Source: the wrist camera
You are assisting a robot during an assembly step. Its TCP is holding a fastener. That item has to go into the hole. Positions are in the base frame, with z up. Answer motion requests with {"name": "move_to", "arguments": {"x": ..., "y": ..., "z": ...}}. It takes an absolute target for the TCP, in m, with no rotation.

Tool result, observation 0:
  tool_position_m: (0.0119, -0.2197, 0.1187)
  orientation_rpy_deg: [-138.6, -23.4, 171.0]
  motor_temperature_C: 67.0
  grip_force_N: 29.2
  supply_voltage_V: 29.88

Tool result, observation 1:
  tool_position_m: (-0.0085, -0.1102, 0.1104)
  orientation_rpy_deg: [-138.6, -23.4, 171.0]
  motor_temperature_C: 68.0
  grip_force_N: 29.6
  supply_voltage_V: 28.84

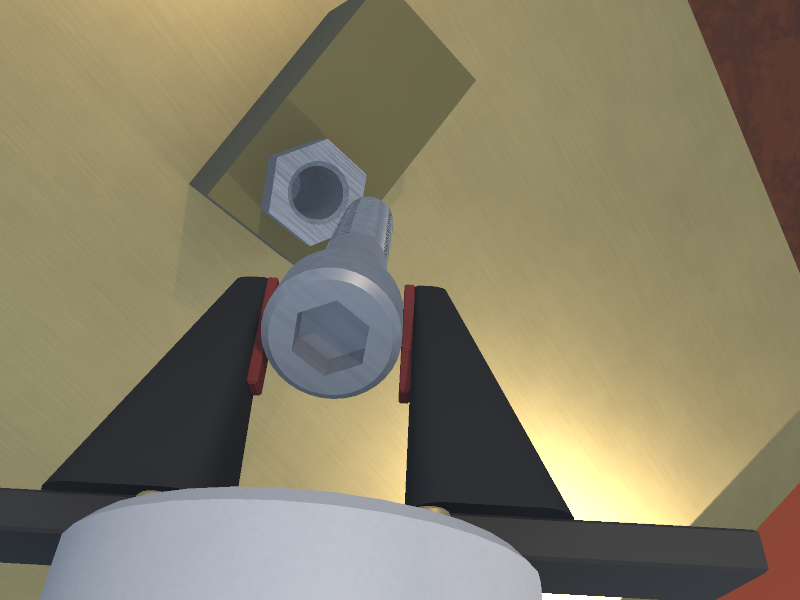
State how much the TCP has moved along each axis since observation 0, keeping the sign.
(-0.0204, 0.1095, -0.0083)
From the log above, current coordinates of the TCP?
(-0.0085, -0.1102, 0.1104)
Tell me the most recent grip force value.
29.6 N
